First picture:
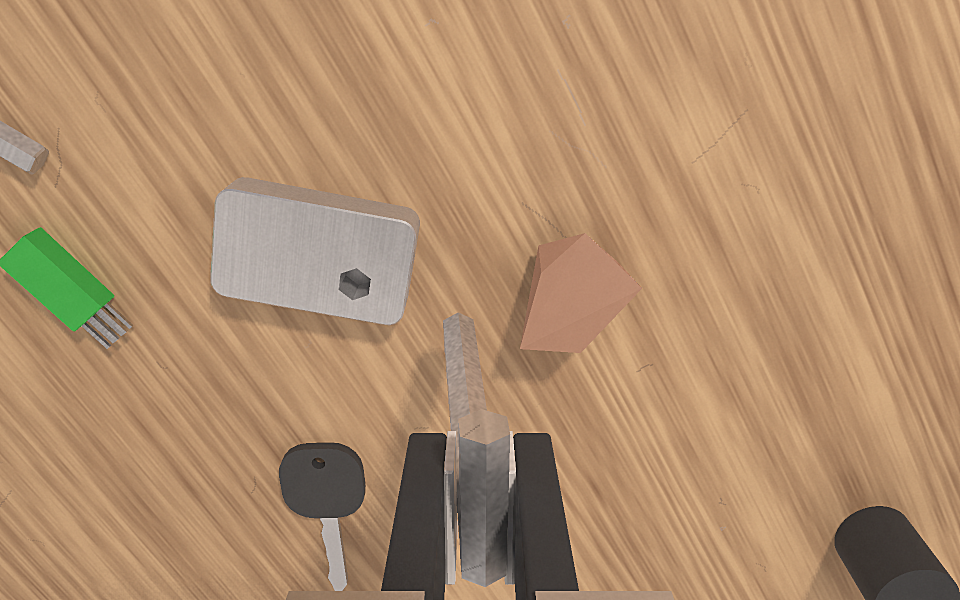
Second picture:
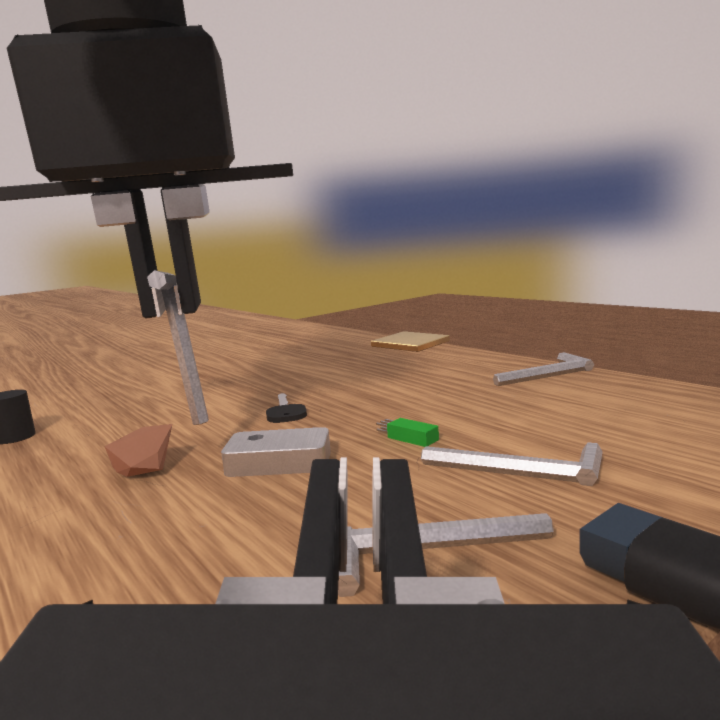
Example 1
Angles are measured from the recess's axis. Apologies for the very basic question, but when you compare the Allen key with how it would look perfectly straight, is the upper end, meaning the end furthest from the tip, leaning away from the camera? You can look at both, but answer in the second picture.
Yes
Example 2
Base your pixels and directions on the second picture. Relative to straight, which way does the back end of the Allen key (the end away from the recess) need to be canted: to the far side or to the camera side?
Camera side
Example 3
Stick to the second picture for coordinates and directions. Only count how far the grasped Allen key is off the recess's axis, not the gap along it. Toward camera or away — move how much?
10.8 mm toward the camera.
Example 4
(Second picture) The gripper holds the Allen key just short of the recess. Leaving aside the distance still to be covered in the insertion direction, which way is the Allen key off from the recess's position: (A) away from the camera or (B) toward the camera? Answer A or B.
A
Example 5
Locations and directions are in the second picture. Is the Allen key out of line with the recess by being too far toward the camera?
No
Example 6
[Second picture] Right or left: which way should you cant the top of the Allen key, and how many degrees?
Right, 5 degrees
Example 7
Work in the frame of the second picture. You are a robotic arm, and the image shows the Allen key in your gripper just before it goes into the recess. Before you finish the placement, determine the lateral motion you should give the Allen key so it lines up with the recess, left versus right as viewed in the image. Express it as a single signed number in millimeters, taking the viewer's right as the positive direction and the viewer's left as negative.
+25.5 mm
